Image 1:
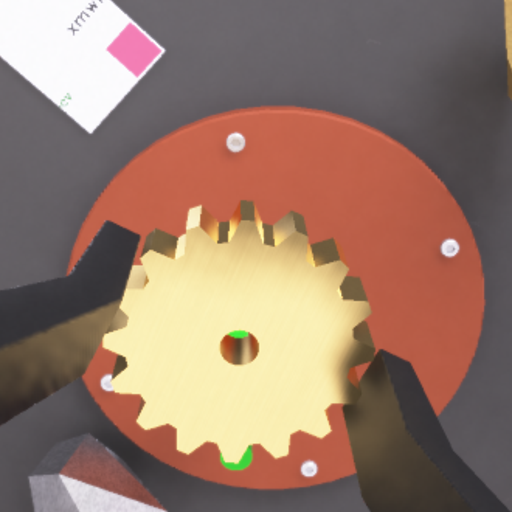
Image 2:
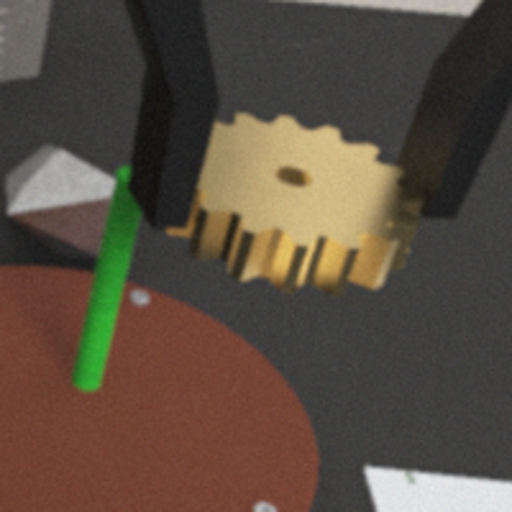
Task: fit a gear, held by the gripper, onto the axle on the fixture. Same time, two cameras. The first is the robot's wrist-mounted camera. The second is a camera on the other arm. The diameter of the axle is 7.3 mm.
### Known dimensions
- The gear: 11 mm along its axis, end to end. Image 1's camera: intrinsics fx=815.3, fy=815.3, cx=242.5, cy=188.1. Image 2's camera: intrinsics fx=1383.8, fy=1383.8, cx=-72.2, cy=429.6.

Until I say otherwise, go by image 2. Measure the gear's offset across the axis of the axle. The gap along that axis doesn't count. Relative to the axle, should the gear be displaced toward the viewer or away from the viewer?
Away from the viewer
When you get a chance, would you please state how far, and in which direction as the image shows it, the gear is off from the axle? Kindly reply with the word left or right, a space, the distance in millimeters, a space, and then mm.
right 32.5 mm
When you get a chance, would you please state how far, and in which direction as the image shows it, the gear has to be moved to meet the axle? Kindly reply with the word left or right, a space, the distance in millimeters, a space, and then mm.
left 32.5 mm
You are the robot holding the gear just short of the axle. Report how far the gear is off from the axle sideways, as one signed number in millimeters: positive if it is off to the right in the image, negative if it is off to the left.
+32.5 mm
